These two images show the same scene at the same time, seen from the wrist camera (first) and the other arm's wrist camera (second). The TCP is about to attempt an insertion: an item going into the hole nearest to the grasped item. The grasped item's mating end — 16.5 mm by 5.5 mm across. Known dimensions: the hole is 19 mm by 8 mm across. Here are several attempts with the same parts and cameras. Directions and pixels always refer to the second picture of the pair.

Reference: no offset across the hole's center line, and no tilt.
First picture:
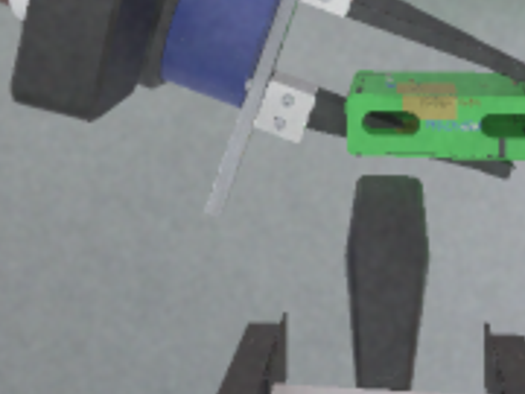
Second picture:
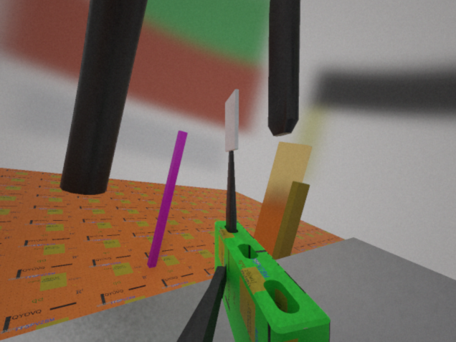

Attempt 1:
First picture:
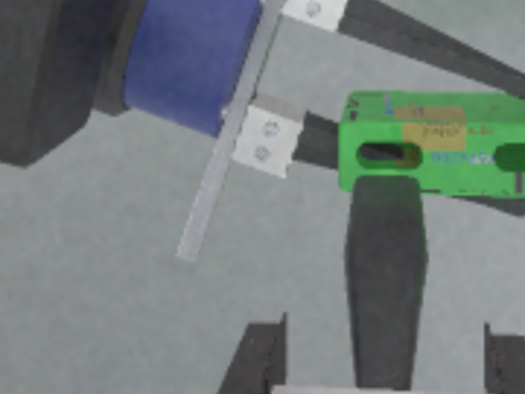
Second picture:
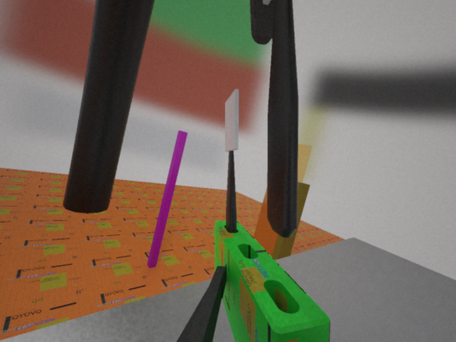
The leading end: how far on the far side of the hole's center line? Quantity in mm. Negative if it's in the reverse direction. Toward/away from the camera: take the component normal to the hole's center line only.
-1
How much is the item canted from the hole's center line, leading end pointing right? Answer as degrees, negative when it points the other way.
0
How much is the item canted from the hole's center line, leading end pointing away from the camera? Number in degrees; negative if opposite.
0
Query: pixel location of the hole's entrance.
(280, 294)
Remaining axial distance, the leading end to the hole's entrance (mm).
24 mm

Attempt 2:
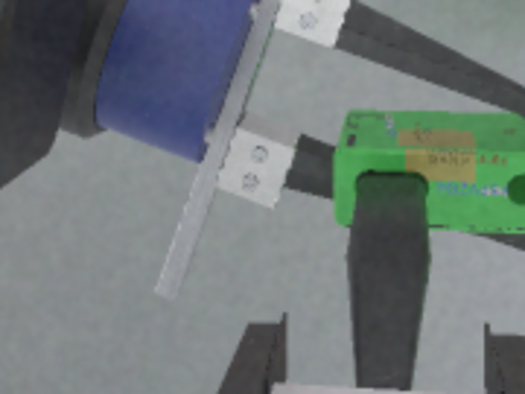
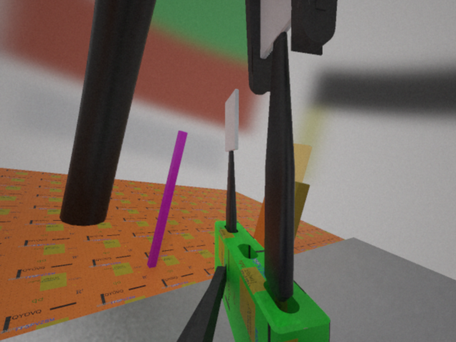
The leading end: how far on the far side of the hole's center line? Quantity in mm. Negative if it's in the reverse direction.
-1
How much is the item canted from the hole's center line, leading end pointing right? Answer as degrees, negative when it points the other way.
0
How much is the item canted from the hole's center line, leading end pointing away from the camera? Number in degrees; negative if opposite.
0
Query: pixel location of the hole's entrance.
(280, 294)
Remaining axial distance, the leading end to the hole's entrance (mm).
1 mm

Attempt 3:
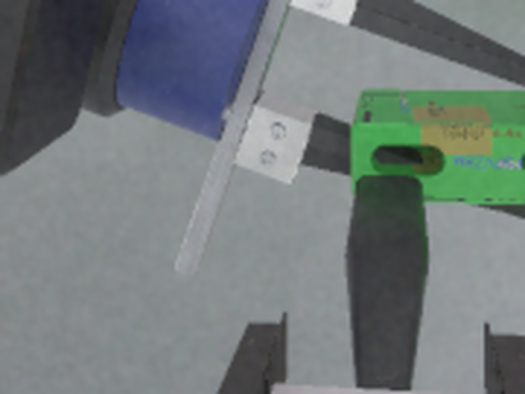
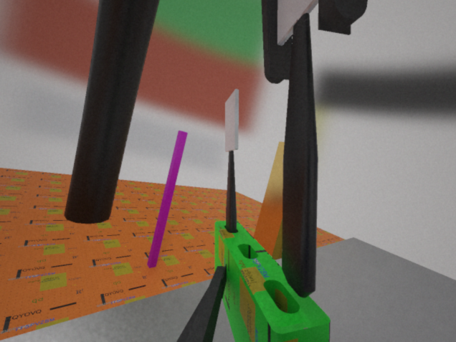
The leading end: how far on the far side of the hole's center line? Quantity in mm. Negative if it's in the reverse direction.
-2
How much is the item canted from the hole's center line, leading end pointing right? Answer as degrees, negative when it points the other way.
0
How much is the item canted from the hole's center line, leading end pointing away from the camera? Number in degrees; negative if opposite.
0
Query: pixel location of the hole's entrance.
(280, 294)
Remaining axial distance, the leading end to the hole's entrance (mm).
5 mm
